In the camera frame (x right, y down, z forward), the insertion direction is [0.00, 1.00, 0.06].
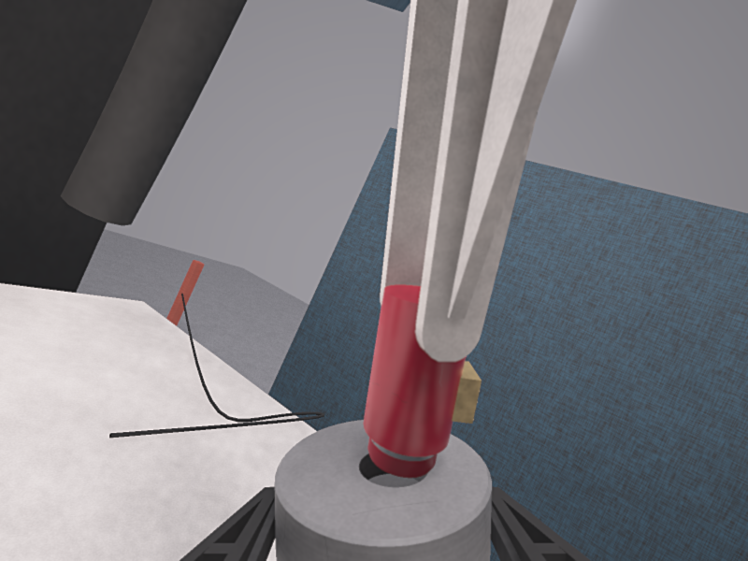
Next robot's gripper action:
Tilt the held component's rear end 9 degrees left and 6 degrees farther from the camera, pivoting on its tip. Move the held component 1.6 mm left. Then guide it straight in.
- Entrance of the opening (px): (393, 466)
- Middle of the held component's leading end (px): (401, 454)
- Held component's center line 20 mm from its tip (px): (416, 369)
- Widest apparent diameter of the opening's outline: 70 px
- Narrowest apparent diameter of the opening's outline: 39 px
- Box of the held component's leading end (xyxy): [369, 435, 433, 478]
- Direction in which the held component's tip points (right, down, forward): [-0.14, 0.97, 0.18]
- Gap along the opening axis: 2.7 mm
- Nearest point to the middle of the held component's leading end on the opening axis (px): (393, 454)
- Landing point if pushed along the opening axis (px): (401, 466)
